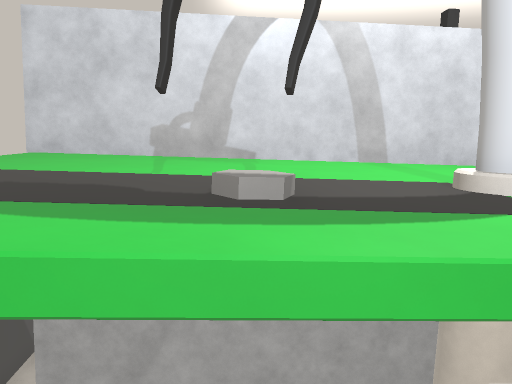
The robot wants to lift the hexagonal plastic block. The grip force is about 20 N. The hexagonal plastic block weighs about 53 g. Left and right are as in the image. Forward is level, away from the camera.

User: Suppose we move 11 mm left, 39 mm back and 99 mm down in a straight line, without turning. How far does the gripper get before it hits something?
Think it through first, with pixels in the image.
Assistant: Path of the gripper's tip: (221, 91) to (200, 220)
Height above the table: 84 mm to -15 mm
After 89 mm, a finger hits the table at (278, 205).
Answer: About 89 mm
